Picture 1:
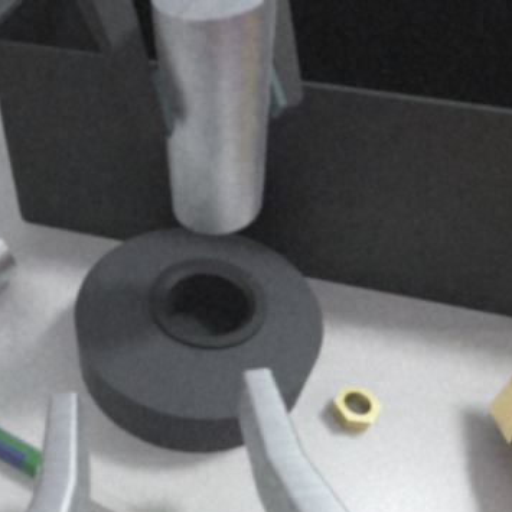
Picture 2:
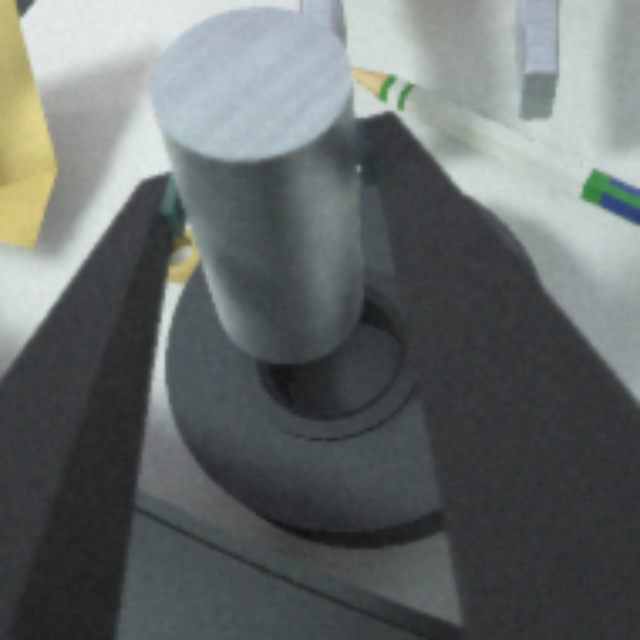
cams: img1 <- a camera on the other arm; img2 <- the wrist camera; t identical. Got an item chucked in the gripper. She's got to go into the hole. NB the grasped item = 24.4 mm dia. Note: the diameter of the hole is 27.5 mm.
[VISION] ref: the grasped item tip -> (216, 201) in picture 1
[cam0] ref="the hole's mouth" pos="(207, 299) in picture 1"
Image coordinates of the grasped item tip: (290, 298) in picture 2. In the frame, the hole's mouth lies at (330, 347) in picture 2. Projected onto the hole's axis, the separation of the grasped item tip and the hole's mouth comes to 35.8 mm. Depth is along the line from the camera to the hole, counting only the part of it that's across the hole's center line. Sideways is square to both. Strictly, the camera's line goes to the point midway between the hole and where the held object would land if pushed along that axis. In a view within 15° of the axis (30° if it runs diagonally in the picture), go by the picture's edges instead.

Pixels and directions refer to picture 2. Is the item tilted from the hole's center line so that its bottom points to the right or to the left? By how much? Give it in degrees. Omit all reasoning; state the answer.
10° left
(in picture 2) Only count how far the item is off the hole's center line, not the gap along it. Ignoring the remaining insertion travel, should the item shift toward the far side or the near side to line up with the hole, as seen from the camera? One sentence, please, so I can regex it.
It should shift toward the far side.
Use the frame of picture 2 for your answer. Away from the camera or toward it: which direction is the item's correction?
Away from the camera.
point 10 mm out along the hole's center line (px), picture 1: (211, 278)
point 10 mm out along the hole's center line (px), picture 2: (319, 329)
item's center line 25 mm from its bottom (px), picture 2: (275, 218)
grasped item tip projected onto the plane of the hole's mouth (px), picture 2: (333, 369)
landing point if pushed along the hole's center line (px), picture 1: (202, 289)
